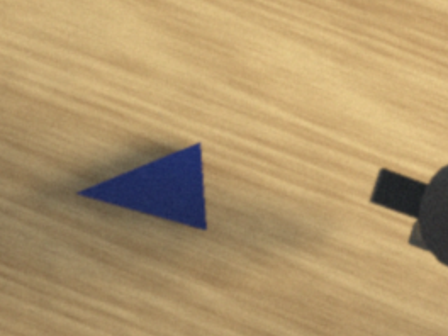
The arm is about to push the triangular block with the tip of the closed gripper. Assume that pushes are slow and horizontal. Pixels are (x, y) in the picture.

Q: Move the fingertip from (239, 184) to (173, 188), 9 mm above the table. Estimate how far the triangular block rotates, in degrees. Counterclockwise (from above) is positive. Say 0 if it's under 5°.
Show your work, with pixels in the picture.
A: In the picture, it goes mostly left.
The center of mass is at (160, 189).
The push's line passes through the center of mass.
Pushing left, through the center of mass, slides it with almost no turn.
Answer: 0
